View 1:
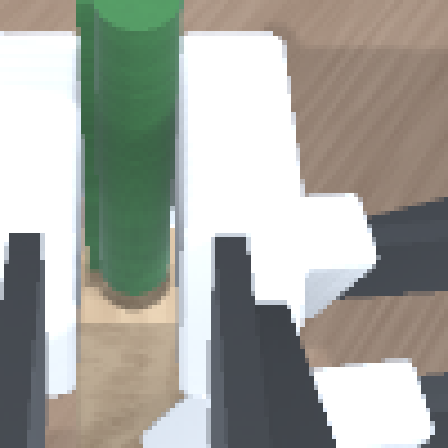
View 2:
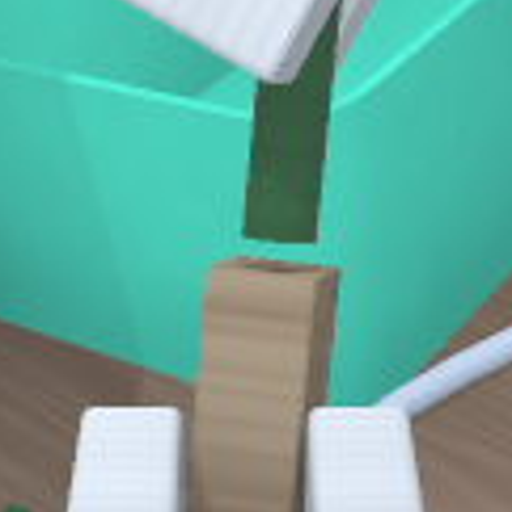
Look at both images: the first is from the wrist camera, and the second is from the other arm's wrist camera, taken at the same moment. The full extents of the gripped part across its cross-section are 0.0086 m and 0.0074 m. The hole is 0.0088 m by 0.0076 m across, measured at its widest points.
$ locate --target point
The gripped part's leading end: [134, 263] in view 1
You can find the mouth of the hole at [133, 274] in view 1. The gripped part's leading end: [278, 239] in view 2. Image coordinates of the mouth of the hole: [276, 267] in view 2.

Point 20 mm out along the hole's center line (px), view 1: [135, 184]
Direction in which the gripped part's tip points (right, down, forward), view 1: [0.00, 0.52, 0.85]
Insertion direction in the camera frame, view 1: [0.00, 0.52, 0.85]
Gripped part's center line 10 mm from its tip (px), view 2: [289, 136]
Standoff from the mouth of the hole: 0.28 cm
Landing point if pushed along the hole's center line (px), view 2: [276, 267]
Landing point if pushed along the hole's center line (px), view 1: [133, 274]
